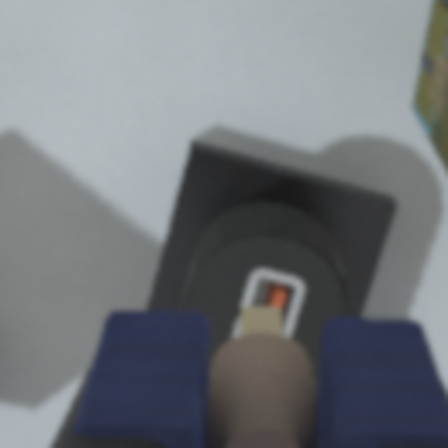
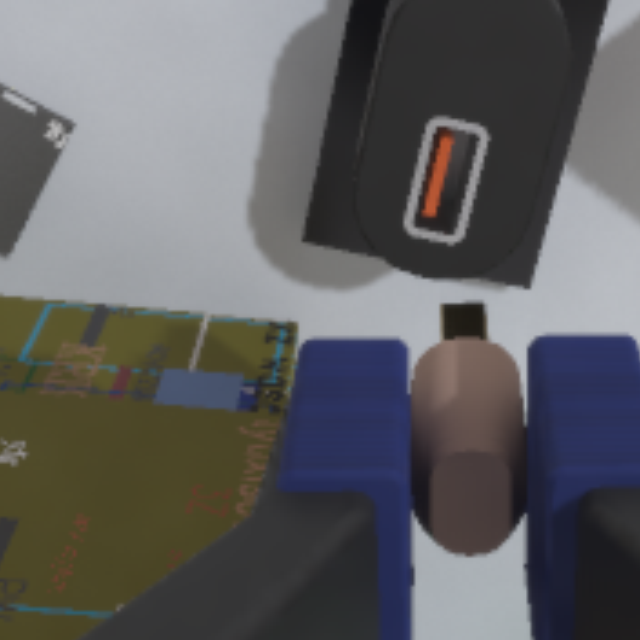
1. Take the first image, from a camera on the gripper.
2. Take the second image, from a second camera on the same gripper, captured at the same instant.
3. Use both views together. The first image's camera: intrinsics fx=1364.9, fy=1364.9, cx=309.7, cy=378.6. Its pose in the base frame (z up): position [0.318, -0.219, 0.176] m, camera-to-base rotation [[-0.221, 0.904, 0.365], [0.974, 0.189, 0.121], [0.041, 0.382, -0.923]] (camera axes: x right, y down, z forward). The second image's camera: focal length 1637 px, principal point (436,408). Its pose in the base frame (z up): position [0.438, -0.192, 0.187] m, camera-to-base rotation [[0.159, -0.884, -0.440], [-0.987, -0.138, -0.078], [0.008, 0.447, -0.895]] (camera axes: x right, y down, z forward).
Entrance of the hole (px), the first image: (265,325)
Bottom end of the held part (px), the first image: (259,358)
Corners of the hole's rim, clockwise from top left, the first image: (259,275), (297,286), (270,372), (233,363)
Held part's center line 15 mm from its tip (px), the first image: (260,414)
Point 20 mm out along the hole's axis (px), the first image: (266,383)
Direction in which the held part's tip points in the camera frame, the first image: [-0.04, -0.38, 0.92]
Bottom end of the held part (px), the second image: (463,356)
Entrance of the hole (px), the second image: (445,181)
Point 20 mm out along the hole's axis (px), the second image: (448,242)
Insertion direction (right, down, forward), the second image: [-0.01, -0.45, 0.89]
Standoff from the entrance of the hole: 31.8 mm
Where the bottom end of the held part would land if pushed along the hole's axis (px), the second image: (456,244)
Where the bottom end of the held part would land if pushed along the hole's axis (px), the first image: (257,268)
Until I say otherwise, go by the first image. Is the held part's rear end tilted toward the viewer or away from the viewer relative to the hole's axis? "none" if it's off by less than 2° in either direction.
none
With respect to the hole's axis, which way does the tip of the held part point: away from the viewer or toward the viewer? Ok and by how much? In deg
0.0°
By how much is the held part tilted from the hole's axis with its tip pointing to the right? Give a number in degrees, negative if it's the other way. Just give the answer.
0.0
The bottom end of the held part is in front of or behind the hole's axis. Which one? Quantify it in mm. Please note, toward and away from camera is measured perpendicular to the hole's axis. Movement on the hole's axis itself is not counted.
7.9 mm in front
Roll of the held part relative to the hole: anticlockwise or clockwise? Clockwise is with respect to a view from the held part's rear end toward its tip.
Anticlockwise
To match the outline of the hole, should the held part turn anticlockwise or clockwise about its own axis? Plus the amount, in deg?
13.5° clockwise
